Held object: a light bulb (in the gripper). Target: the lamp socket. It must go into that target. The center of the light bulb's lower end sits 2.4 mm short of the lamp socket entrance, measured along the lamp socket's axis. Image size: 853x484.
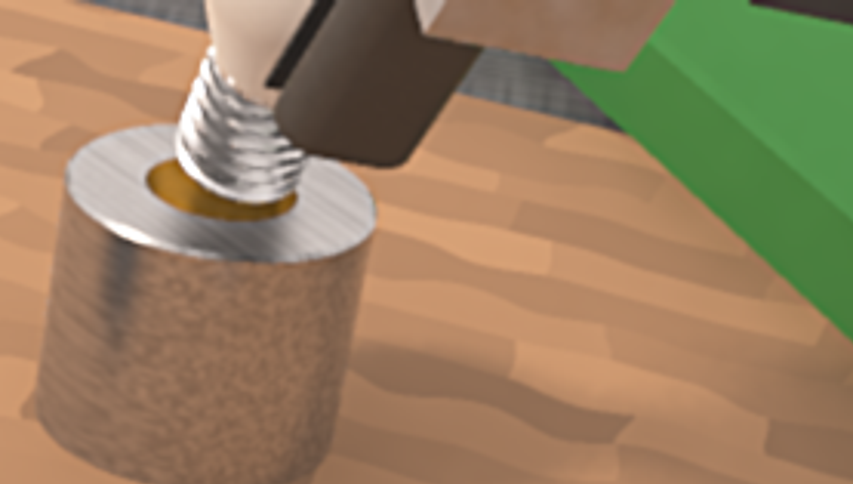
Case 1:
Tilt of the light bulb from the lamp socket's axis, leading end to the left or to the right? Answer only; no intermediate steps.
Left
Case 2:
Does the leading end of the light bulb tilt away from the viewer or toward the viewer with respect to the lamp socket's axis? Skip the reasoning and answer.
Away
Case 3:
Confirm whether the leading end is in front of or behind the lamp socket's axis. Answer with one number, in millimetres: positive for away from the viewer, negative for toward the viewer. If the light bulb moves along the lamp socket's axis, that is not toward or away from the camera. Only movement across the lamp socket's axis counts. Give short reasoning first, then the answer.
Leading end at (238, 156), lamp socket at (221, 188)
Gap along the axis ≈ 2.4 mm
Pushed straight in, it lands at (233, 182)
Its miss has a component of 7.8 px away from the viewer
Scale that way ≈ 4.71 px/mm
Offset = 7.8 / 4.71 = 1.7 mm
Answer: 1.7
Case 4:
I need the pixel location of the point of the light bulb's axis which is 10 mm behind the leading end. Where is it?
(273, 74)
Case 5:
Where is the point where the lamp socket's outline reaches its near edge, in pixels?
(216, 220)
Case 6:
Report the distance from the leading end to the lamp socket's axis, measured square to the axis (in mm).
1.9
